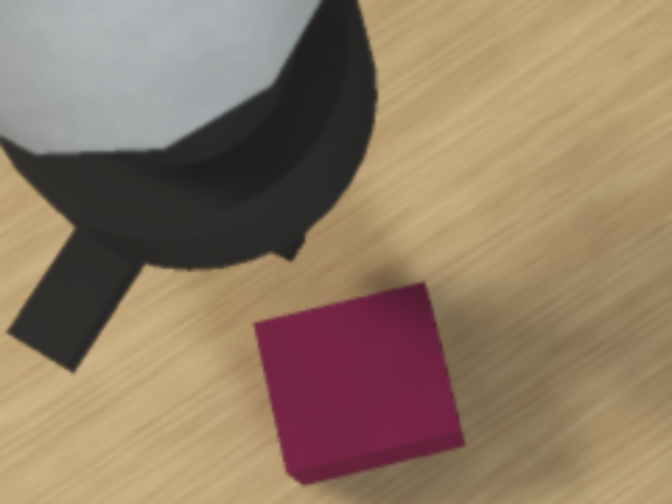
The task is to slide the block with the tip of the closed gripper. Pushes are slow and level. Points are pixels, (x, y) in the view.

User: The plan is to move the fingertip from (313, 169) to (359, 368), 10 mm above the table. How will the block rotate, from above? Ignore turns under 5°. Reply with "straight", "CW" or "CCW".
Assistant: straight
